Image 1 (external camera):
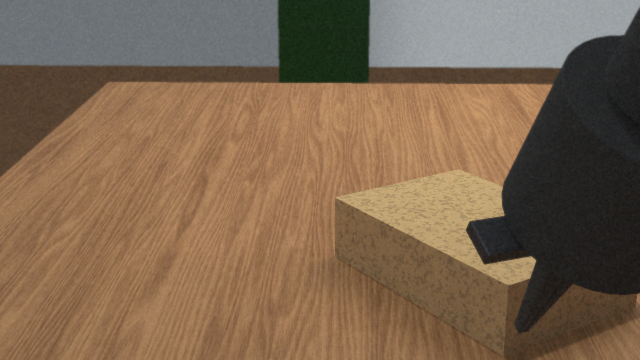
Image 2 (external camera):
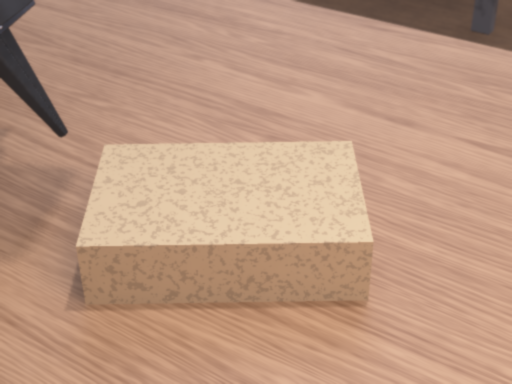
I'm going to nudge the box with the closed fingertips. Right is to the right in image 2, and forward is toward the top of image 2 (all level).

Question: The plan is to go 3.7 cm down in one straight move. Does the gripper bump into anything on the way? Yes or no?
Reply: Yes
